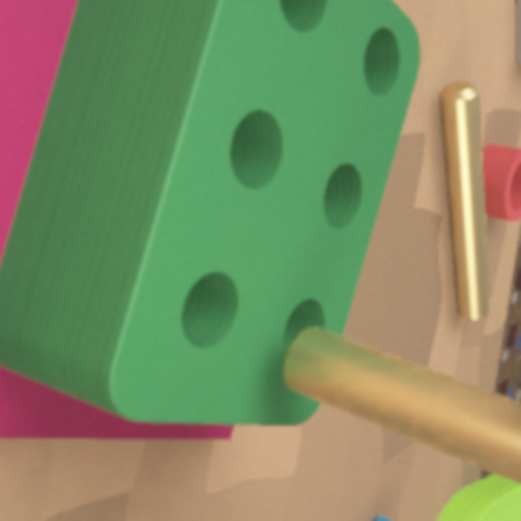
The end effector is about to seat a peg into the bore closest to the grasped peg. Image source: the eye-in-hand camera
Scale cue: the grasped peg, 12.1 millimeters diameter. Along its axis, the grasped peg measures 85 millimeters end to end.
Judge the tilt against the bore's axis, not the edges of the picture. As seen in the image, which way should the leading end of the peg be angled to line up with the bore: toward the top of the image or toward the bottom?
bottom
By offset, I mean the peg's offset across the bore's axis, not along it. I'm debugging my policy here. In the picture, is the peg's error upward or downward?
Downward
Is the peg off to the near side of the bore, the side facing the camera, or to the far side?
near
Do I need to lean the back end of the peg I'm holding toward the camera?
Yes.
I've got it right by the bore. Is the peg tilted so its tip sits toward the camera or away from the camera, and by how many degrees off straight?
Tip toward the camera, 2.4°
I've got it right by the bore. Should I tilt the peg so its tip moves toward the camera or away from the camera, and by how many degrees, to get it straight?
Tip away from the camera, 2.4°
